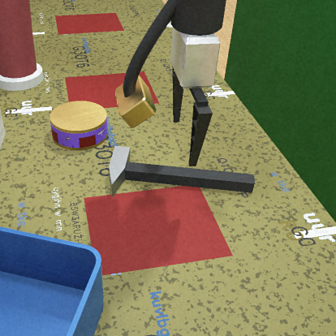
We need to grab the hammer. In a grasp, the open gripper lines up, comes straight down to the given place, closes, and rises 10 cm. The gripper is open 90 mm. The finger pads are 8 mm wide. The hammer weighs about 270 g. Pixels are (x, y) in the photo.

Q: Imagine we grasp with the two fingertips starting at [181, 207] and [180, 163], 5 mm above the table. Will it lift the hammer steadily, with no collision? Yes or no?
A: No
